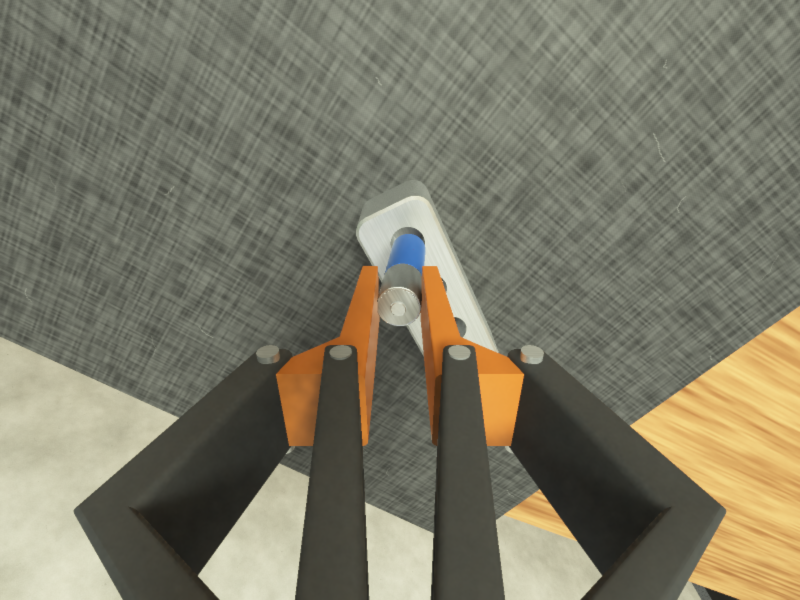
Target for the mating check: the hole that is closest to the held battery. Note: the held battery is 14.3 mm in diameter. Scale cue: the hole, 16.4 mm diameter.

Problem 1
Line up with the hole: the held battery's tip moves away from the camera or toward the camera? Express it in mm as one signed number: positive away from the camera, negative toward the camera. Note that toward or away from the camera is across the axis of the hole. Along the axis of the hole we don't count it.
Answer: 4.7
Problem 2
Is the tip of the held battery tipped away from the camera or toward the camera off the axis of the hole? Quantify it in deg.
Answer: Away, 1°
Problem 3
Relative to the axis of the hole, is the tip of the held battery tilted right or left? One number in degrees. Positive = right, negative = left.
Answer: 5
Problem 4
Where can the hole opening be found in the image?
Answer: (407, 243)
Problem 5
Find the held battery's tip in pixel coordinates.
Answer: (408, 249)
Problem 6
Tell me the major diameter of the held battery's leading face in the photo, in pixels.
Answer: 33 px
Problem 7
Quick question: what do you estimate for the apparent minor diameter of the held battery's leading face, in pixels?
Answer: 31 px
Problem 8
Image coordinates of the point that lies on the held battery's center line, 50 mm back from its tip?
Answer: (398, 307)
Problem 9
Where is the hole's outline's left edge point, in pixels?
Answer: (390, 244)
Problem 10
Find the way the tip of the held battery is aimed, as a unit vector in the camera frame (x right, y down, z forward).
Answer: [0.08, -0.48, 0.87]
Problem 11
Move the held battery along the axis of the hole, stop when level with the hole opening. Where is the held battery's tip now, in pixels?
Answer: (407, 233)
